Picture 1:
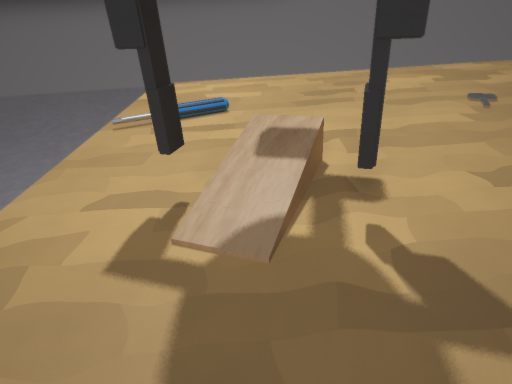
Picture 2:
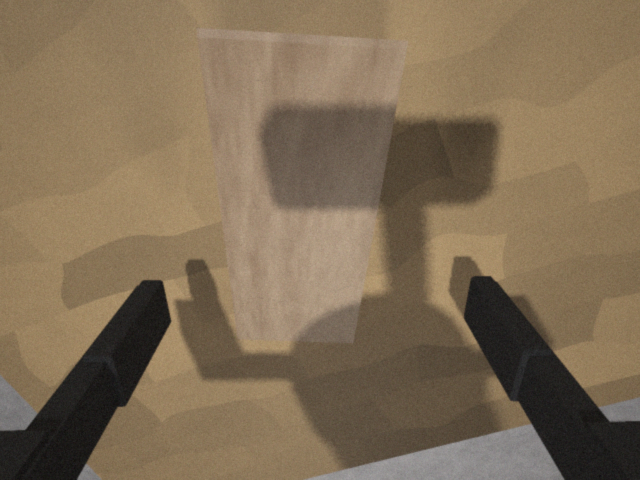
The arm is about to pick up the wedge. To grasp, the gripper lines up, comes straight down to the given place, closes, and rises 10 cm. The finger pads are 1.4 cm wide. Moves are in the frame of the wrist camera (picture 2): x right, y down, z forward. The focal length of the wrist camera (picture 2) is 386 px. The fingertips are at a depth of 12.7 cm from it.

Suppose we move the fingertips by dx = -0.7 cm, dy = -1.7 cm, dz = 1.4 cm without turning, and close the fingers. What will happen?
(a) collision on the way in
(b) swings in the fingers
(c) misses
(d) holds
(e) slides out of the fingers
d

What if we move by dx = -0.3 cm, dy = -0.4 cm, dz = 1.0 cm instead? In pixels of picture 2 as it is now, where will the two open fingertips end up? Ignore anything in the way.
(169, 286) and (445, 283)

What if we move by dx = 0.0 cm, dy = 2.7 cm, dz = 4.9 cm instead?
(210, 343) and (425, 340)

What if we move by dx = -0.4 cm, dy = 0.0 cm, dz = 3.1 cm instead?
(189, 289) and (429, 286)

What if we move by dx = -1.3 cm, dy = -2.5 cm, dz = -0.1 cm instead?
(127, 224) and (427, 221)
